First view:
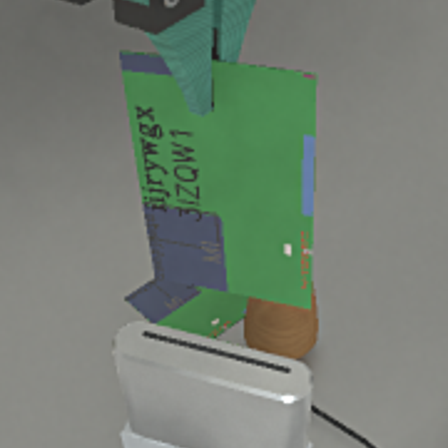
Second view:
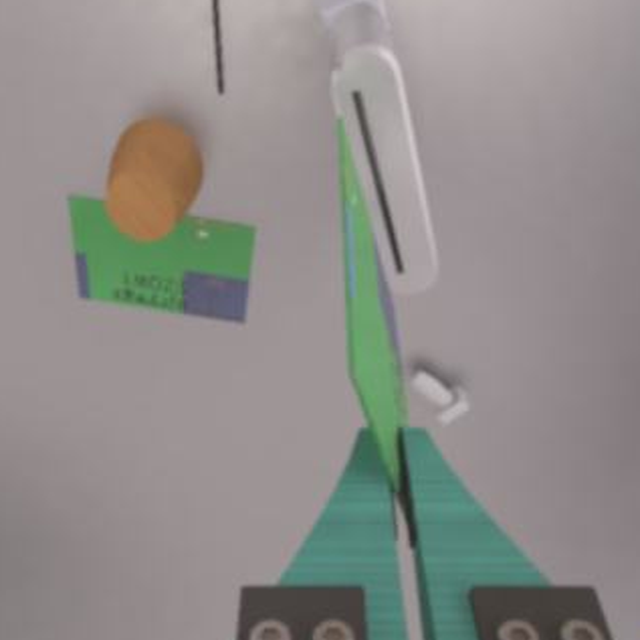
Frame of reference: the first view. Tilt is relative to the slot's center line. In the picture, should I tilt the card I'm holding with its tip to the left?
Yes
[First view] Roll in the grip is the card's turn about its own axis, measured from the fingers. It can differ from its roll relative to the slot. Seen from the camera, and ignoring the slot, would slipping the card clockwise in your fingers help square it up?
Yes
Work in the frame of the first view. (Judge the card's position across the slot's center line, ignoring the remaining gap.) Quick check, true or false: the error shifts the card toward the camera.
False
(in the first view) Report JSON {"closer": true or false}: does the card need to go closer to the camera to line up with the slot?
{"closer": true}
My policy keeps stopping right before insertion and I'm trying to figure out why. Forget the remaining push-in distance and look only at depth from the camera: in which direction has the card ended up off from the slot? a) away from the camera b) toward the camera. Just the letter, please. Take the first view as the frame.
a
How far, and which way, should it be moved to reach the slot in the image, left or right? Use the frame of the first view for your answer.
6.4 mm left
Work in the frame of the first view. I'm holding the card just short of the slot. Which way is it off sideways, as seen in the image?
Right.
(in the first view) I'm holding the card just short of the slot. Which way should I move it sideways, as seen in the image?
Left.
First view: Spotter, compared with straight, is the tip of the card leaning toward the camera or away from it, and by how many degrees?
Toward the camera, 2°
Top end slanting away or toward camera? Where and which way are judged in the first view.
away
